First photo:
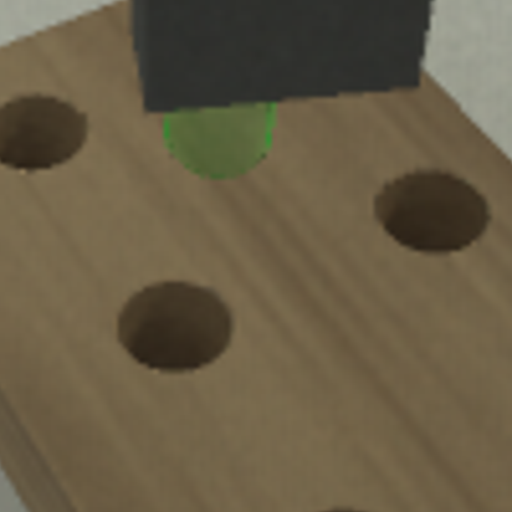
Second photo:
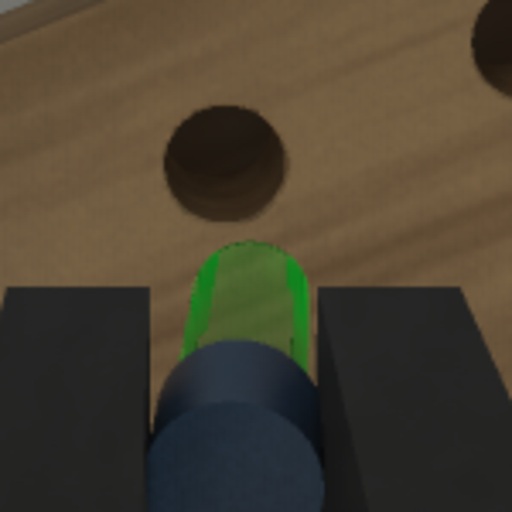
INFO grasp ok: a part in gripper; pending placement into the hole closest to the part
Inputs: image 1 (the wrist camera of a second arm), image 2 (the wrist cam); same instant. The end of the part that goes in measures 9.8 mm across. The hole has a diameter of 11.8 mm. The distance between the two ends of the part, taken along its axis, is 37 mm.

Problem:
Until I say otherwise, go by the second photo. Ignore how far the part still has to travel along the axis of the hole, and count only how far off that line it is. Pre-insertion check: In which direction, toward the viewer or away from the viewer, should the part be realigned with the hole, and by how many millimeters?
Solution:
Toward the viewer, 3.9 mm
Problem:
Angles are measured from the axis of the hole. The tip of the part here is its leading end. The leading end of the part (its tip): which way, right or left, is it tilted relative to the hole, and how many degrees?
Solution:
Right, 5.9°
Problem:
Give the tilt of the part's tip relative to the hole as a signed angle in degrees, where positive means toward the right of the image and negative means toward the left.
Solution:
+5.9°
